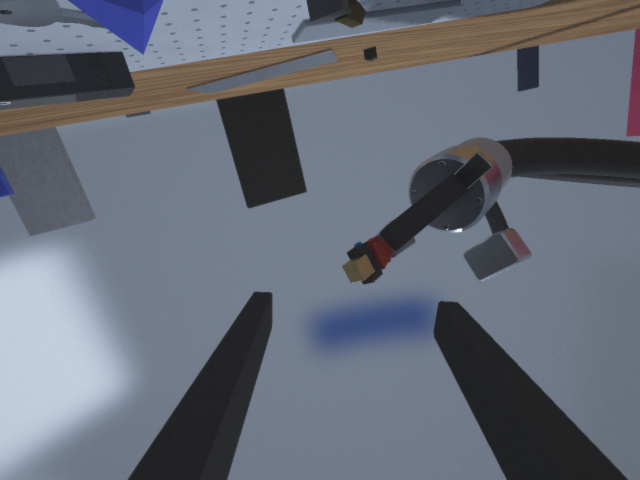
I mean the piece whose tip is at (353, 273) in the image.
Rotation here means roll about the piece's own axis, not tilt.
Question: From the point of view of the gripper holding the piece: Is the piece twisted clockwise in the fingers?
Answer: No
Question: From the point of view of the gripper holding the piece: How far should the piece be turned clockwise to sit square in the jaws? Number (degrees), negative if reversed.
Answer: 19
